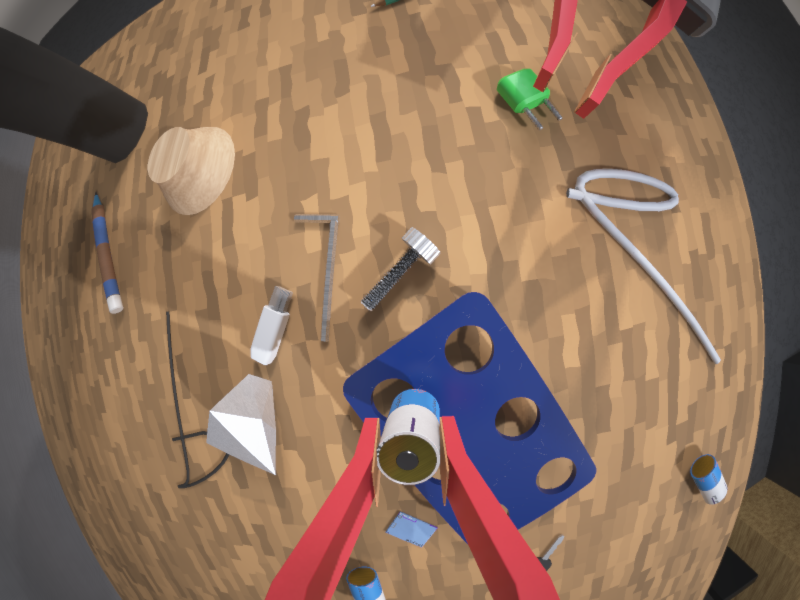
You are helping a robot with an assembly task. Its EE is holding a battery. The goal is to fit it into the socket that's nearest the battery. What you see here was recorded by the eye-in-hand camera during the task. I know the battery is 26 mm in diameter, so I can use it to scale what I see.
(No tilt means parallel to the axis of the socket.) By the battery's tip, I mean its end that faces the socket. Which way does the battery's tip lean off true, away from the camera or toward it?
Toward
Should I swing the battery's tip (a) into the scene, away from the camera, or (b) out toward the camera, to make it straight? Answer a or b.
a
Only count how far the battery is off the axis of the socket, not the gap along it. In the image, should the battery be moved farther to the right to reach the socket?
No
